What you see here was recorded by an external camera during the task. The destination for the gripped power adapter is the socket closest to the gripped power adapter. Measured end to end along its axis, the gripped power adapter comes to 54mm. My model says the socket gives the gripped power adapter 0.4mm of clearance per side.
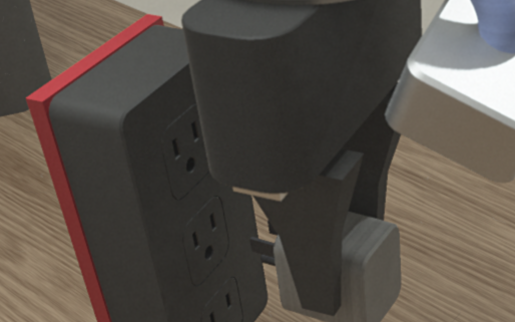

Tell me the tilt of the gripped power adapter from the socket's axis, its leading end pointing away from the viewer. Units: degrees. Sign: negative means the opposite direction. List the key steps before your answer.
If it were straight, the gripped power adapter would be seen about 63° from end-on
It's seen about 61° from end-on
Its rear end leans 63 - 61 = 2° toward the viewer, so its leading end points away from the viewer
=> 2

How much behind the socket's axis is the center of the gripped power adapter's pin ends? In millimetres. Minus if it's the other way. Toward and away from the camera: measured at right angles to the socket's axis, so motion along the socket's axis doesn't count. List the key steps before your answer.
Leading end at (261, 245), socket at (206, 241)
Gap along the axis ≈ 21.7 mm
Pushed straight in, it lands at (214, 233)
Its miss has a component of 5.1 px away from the viewer
Scale that way ≈ 1.28 px/mm
Offset = 5.1 / 1.28 = 4.0 mm
=> 4.0

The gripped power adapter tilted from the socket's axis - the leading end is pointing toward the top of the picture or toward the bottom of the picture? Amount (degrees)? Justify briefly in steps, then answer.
Leading end at (261, 245)
50 mm back along its center line: (374, 277)
If it were straight, that would be at (377, 272)
The difference has a component of 5.3 px toward the bottom of the picture
At about 2.64 px/mm, that's 5.3 / 2.64 = 2.0 mm
Its rear end leans asin(2.0 / 50) = 2° that way, so its leading end points toward the top of the picture
=> Up, 2 degrees

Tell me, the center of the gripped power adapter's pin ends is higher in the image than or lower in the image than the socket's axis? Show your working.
Leading end at (261, 245), socket at (206, 241)
Gap along the axis ≈ 21.7 mm
Pushed straight in, it lands at (214, 233)
Its miss has a component of 8.8 px toward the top of the picture
Scale that way ≈ 2.5 px/mm
Offset = 8.8 / 2.5 = 3.5 mm
=> Higher
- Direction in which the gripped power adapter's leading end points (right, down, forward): [-0.91, -0.25, 0.32]
